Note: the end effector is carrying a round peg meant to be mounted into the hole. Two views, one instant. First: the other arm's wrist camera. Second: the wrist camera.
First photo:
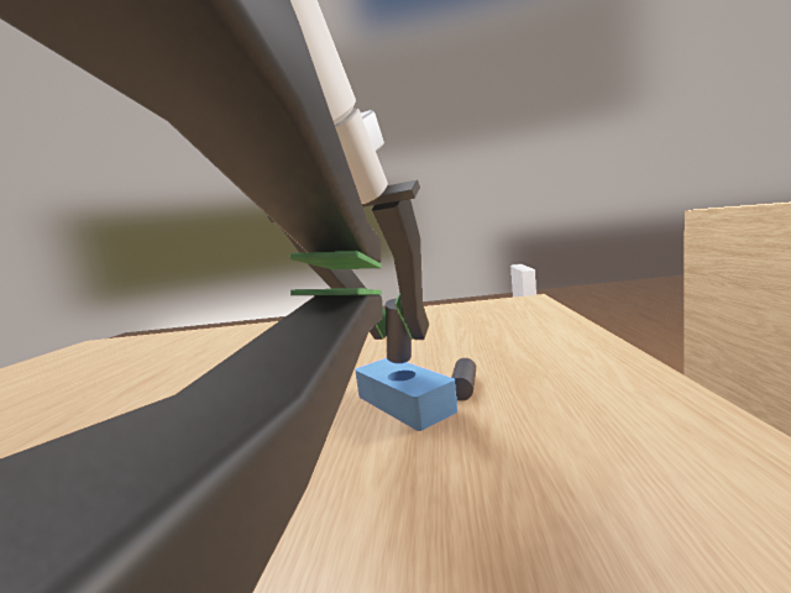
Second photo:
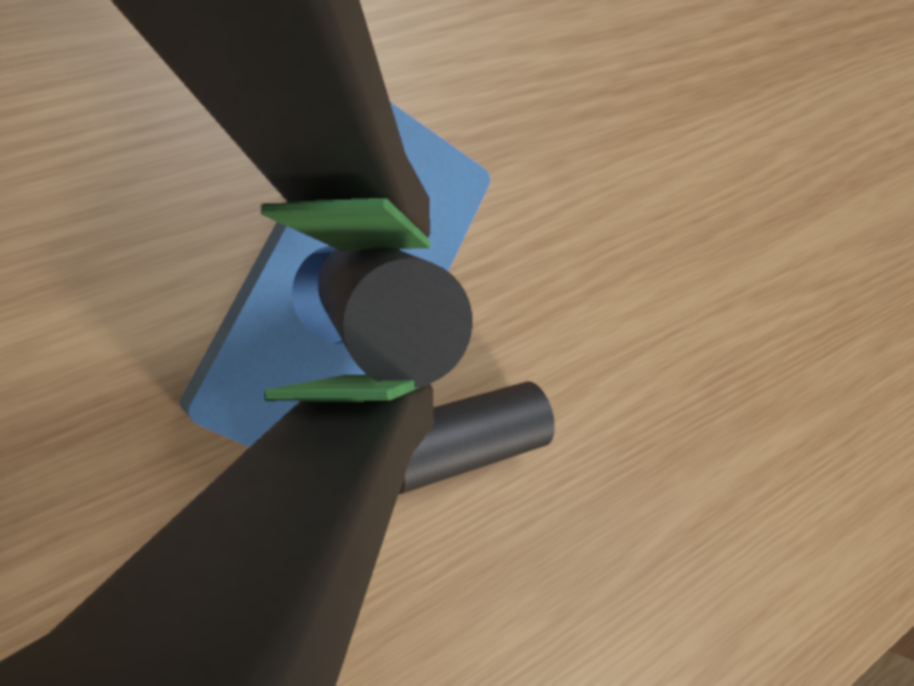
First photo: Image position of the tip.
(398, 356)

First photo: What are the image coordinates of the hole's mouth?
(401, 375)

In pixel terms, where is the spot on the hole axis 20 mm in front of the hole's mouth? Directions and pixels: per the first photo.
(398, 354)

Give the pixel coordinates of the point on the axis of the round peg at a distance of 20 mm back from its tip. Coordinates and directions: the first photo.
(398, 337)

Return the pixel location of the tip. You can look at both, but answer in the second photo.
(364, 286)

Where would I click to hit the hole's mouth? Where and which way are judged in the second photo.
(341, 294)

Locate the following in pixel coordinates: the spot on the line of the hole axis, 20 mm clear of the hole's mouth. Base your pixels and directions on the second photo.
(366, 288)

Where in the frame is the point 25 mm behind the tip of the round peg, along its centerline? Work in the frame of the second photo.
(382, 301)

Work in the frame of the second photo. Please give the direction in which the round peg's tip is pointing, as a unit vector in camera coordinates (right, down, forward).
[-0.27, -0.20, 0.94]

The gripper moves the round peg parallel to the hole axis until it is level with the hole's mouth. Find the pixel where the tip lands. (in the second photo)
(343, 291)

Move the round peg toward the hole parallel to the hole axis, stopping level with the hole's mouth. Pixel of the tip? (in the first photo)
(401, 375)

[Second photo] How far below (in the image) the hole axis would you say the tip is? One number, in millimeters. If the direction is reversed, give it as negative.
-1

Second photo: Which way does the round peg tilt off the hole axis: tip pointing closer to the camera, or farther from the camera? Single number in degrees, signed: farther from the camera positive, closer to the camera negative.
13

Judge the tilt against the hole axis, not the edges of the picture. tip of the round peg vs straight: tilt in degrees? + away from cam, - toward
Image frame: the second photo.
+13°

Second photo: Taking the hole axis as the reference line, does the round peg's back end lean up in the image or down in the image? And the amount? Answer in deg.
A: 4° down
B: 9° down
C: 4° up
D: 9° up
B

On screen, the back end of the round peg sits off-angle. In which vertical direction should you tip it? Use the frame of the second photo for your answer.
Up
